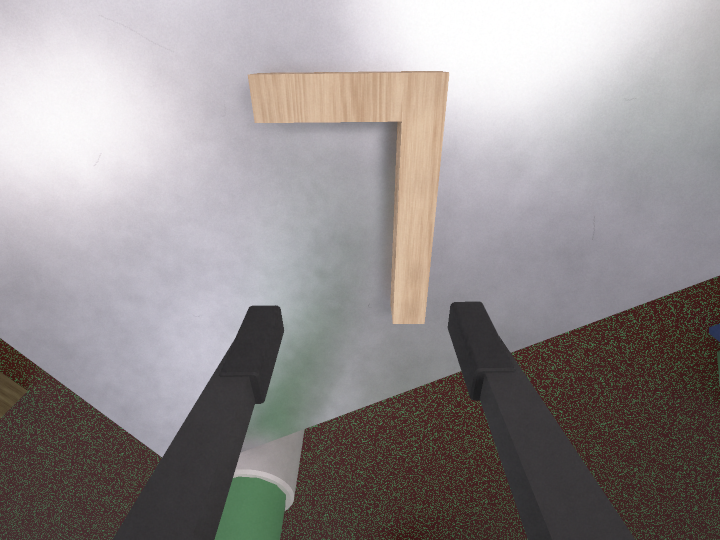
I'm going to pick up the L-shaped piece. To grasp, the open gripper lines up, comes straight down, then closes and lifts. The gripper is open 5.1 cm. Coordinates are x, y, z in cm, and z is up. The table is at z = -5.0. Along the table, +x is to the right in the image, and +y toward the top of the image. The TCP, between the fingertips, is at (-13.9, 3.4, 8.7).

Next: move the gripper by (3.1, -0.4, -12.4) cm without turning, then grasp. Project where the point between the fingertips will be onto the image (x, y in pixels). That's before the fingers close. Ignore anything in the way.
(414, 196)

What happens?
It's held firmly, and lifts cleanly.
